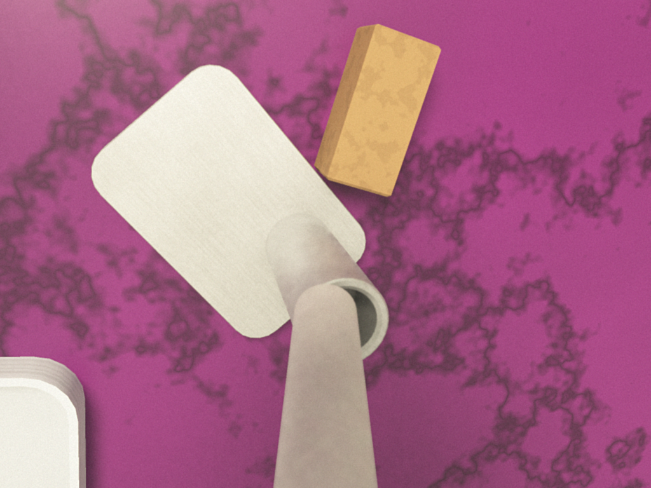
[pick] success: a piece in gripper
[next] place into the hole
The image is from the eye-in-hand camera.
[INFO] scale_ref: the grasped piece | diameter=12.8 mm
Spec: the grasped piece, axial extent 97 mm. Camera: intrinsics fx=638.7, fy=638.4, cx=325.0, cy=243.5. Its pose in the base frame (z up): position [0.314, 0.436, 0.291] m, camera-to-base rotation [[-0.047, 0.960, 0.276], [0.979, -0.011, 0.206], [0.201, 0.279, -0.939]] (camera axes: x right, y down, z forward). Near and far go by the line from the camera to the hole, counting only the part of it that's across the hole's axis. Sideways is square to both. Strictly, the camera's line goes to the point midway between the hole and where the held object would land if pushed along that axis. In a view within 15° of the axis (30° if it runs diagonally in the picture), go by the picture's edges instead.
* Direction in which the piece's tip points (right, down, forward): [0.00, -0.29, 0.96]
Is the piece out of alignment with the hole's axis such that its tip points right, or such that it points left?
Right
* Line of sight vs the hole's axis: 27°
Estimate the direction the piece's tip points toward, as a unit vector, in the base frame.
[-0.02, 0.20, -0.98]
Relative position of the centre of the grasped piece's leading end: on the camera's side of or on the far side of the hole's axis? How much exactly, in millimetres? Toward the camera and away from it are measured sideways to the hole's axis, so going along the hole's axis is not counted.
Camera's side, 5 mm
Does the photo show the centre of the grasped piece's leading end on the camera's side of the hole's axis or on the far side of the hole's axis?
Camera's side
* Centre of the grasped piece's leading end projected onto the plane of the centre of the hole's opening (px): (324, 310)
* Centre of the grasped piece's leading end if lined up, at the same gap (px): (345, 326)
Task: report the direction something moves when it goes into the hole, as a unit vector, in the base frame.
[0.00, 0.00, -1.00]
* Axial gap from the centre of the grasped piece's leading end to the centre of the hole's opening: 1 mm
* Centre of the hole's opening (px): (343, 323)
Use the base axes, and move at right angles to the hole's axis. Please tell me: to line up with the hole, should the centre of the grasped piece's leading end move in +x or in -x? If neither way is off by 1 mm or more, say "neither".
+x
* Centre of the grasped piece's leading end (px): (325, 313)
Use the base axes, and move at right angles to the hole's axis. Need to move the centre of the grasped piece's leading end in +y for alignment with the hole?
Yes
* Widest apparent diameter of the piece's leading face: 62 px
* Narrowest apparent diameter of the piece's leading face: 57 px
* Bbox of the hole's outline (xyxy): [308, 290, 378, 356]
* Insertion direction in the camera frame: [-0.20, -0.28, 0.94]
